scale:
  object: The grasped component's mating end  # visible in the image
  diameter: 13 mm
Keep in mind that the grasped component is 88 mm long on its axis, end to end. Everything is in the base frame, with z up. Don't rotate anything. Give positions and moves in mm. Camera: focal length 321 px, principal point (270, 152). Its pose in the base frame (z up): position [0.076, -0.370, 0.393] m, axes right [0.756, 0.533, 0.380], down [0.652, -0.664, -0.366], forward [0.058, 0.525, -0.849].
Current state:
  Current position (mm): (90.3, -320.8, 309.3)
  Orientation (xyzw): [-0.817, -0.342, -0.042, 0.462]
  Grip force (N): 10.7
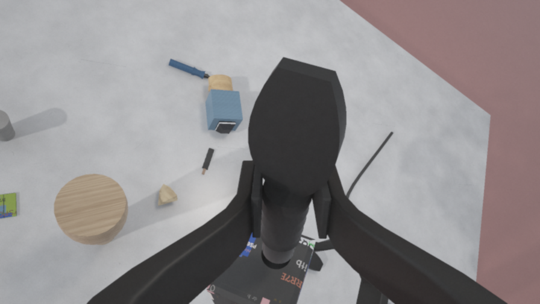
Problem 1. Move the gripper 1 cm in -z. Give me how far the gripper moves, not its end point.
(0.0, 0.0, -10.0)
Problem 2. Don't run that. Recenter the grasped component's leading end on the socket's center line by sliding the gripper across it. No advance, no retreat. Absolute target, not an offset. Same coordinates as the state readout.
(88.6, -318.9, 308.4)
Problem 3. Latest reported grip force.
10.7 N
